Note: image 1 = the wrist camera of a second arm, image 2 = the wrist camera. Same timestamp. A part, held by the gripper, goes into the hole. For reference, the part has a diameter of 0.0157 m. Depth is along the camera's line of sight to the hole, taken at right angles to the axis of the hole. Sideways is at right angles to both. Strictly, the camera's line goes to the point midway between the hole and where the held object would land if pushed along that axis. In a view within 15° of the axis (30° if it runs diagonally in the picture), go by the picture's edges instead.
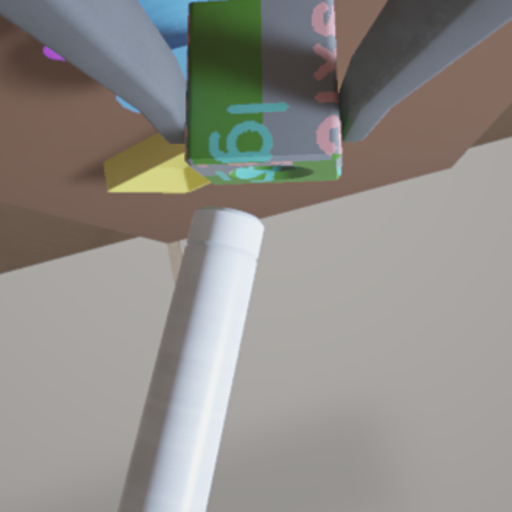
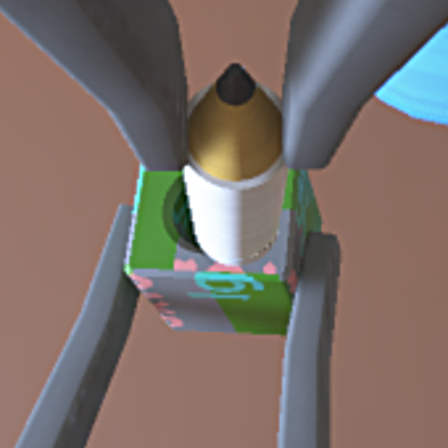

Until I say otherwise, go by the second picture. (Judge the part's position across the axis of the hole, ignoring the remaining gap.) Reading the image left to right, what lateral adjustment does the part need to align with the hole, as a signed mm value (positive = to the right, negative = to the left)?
-3.2 mm
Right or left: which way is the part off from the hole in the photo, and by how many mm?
Right, 3.2 mm
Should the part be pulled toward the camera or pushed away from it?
pushed
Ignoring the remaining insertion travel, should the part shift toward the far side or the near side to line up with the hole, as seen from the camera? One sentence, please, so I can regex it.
It should shift toward the far side.
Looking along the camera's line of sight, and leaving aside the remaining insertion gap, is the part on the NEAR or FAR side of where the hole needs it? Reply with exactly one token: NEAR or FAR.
NEAR
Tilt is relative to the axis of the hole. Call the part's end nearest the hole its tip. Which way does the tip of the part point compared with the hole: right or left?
Left
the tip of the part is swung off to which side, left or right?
left
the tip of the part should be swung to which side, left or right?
right
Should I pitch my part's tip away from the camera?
No.
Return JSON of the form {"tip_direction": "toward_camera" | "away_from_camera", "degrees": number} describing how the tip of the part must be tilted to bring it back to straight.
{"tip_direction": "toward_camera", "degrees": 14}
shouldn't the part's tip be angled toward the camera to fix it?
yes
